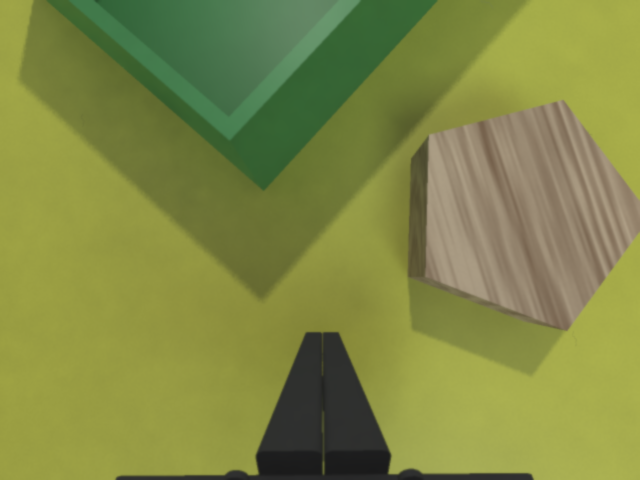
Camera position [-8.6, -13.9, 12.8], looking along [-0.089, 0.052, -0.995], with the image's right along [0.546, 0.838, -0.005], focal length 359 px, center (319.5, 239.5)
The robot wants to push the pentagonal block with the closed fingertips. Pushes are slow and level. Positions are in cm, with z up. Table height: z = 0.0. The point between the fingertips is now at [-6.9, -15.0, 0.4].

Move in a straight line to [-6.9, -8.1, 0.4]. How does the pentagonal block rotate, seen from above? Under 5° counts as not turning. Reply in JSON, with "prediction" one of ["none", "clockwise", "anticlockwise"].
{"prediction": "none"}
